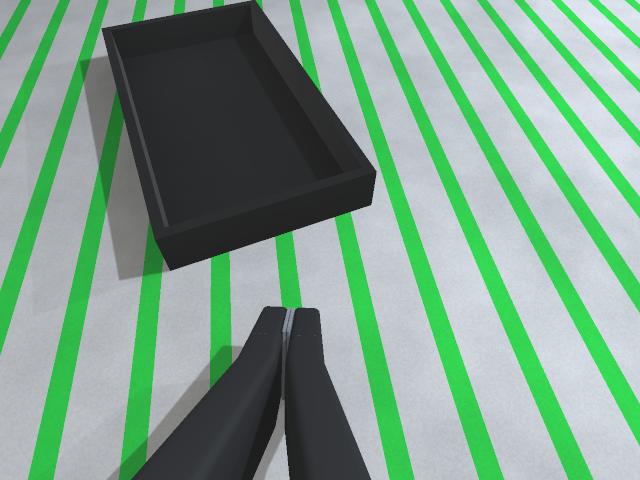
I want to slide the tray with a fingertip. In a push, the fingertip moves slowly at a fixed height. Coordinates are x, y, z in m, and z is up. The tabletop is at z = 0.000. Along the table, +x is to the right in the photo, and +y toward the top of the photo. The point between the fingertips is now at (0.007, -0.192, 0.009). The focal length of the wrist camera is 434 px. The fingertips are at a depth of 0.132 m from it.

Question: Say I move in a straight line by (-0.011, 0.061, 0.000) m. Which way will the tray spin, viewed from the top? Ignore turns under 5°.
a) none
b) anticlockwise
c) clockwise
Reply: a

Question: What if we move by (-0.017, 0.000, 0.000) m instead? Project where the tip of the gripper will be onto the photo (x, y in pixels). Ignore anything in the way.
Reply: (233, 338)

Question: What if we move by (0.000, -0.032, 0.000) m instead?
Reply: (285, 453)

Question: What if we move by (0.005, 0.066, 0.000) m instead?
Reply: (310, 182)
